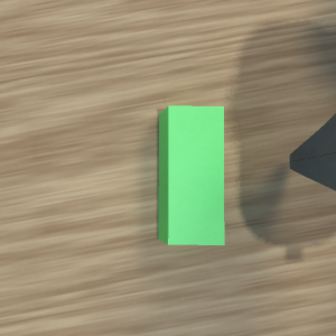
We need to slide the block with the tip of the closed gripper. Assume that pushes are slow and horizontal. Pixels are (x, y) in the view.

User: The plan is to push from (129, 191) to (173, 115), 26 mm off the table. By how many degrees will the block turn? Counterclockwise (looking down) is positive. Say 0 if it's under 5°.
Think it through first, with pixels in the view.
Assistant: In the view, it goes mostly up.
The center of mass is at (189, 176). Projected to the push's height, it's at (194, 175).
The push's line passes left of the center of mass.
Pushing up, left of the center of mass, turns it clockwise.
Answer: -7
